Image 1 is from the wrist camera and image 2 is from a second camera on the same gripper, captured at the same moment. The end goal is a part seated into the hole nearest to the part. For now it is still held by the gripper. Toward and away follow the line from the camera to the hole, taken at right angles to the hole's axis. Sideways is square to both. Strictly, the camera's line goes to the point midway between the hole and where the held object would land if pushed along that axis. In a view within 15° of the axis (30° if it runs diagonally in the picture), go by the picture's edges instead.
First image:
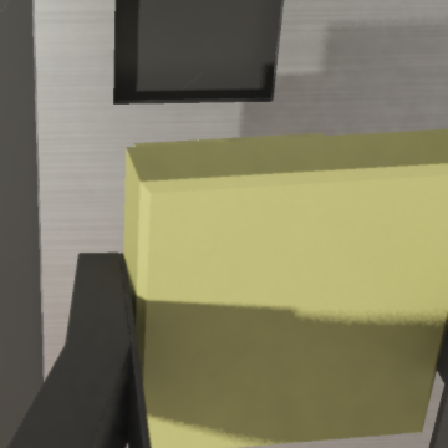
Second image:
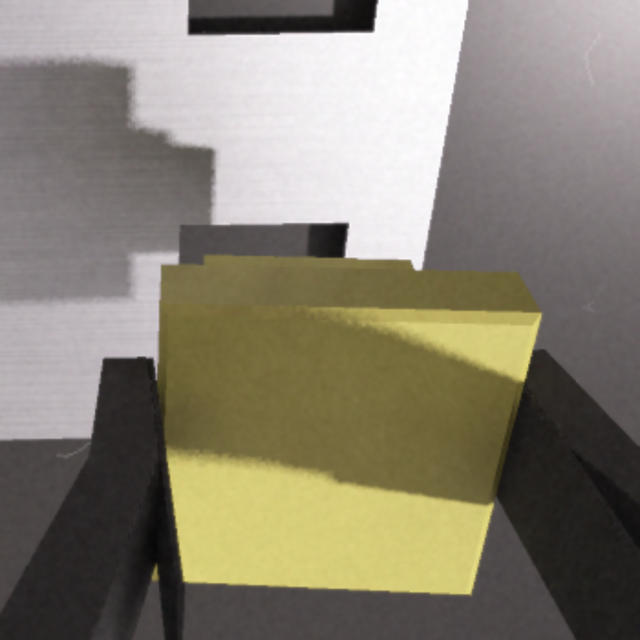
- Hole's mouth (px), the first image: (196, 52)
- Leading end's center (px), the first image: (224, 193)
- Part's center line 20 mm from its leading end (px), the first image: (261, 258)
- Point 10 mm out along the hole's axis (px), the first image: (204, 71)
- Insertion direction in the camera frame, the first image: [-0.01, -0.54, 0.84]
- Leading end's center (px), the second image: (300, 315)
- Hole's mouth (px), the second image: (260, 274)
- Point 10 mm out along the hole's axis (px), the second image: (269, 299)
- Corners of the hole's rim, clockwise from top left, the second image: (179, 225), (349, 222), (336, 320), (176, 323)
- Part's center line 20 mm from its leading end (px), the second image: (314, 389)
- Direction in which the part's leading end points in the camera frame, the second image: [0.08, -0.55, 0.83]
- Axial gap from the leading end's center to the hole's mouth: 34.8 mm
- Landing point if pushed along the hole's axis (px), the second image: (262, 219)
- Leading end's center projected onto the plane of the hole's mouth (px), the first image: (195, 107)
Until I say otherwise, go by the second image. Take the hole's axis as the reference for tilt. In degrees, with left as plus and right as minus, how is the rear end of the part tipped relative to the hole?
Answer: +5°
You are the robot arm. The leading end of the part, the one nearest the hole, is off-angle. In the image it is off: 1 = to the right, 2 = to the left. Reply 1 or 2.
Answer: 1
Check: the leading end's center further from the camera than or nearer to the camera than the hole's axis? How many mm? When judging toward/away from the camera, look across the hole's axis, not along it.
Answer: 9.6 mm nearer
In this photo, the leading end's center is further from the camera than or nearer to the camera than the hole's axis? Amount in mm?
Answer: 9.6 mm nearer
